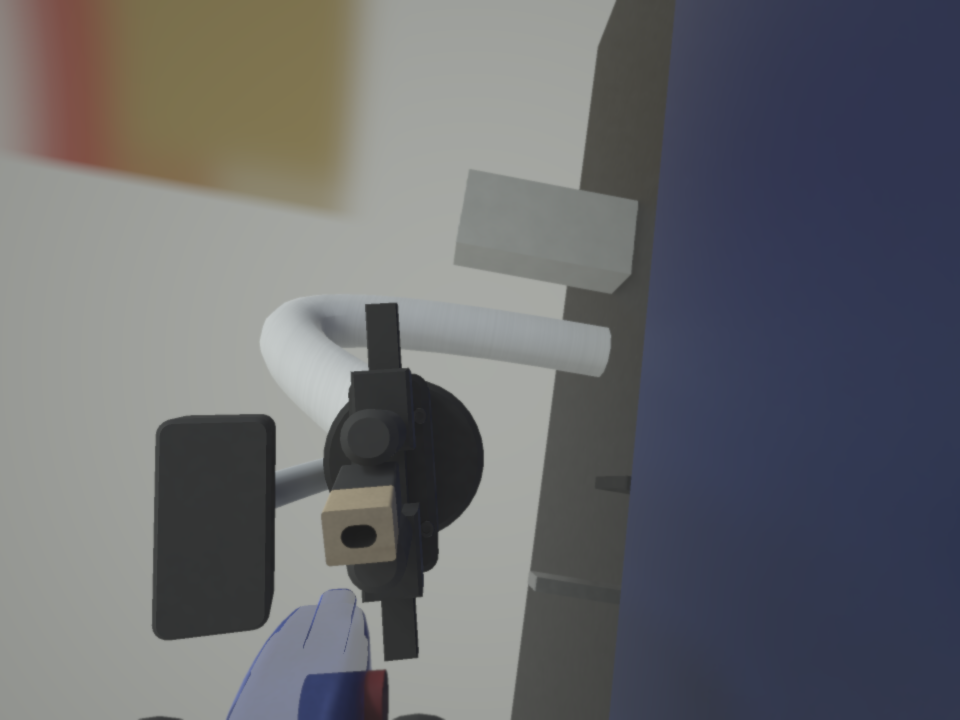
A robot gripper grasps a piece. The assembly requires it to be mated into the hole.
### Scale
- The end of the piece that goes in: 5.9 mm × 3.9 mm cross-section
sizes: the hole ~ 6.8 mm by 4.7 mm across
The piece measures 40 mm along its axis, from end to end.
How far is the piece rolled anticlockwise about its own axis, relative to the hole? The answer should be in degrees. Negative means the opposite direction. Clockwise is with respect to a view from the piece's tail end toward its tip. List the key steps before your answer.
Across its tip, its midline runs from (323,599) to (355,597)
Matched to the hole, that would run from (323,599) to (355,596)
So it's rolled about 1° clockwise
Answer: -1
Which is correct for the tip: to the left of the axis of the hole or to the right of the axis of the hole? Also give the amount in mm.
0.6 mm left
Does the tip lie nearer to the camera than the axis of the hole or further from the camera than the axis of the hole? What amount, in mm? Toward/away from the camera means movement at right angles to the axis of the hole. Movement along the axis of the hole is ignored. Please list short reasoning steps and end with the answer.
Tip at (339,598), hole at (358,536)
Gap along the axis ≈ 14.9 mm
Pushed straight in, it lands at (351,551)
Its miss has a component of 15.6 px further from the camera
Scale that way ≈ 4.96 px/mm
Offset = 15.6 / 4.96 = 3.1 mm
Answer: 3.1 mm further
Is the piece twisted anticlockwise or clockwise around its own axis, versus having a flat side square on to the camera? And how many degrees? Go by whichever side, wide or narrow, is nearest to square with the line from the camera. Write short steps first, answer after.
Across its tip, its midline runs from (323,599) to (355,597)
Square to the camera, that would run from (323,594) to (354,602)
So it's rolled about 19° anticlockwise
Answer: 19 degrees anticlockwise
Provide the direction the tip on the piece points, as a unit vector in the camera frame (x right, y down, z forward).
[-0.06, -0.17, 0.98]
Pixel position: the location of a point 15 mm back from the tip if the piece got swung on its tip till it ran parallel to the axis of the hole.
(321,664)
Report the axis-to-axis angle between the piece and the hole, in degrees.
1
